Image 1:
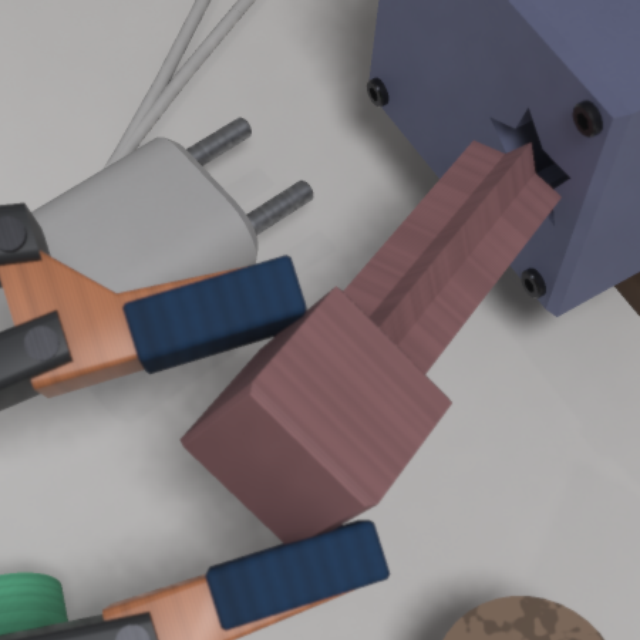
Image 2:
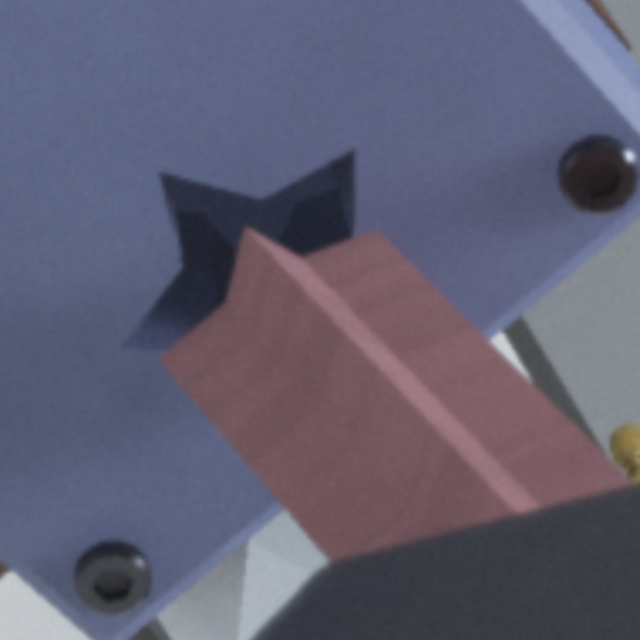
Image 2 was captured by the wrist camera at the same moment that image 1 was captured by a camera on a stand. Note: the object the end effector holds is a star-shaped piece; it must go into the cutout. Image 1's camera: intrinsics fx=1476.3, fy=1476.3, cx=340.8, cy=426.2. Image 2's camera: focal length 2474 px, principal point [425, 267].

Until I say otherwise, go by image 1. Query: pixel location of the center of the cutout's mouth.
[529, 163]

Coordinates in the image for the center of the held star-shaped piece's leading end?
[513, 177]

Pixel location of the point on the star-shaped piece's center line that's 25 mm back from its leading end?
[440, 267]

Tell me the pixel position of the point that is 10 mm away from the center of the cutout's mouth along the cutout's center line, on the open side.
[479, 189]

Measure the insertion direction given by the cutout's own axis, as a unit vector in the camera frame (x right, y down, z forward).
[0.84, -0.46, 0.30]

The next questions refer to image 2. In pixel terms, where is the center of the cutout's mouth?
[271, 282]

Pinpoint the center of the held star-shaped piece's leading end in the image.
[273, 316]

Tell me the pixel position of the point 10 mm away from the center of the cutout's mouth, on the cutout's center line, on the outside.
[283, 347]

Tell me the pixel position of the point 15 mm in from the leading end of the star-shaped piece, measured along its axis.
[391, 444]

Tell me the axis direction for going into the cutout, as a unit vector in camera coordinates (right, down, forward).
[-0.14, -0.40, 0.90]

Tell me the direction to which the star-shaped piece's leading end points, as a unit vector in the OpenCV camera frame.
[-0.53, -0.52, 0.68]

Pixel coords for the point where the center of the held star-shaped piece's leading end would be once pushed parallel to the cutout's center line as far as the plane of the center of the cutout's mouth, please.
[269, 294]

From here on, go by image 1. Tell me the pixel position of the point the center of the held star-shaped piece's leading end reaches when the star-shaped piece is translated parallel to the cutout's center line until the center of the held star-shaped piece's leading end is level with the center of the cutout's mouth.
[530, 168]

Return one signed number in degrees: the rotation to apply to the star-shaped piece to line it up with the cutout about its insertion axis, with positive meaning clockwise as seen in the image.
-22

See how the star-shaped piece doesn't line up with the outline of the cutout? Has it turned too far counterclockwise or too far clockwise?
clockwise

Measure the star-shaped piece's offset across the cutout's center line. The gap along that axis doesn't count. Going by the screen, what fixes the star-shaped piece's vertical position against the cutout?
Bring it higher

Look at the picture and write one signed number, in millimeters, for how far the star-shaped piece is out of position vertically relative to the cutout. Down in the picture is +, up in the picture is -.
+1 mm

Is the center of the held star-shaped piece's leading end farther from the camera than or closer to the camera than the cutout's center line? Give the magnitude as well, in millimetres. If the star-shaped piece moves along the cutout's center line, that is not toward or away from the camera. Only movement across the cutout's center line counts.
0 mm

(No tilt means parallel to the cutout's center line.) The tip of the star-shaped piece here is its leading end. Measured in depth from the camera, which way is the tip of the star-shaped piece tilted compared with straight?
Away from the camera

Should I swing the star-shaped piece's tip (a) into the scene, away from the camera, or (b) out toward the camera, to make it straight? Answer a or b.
b
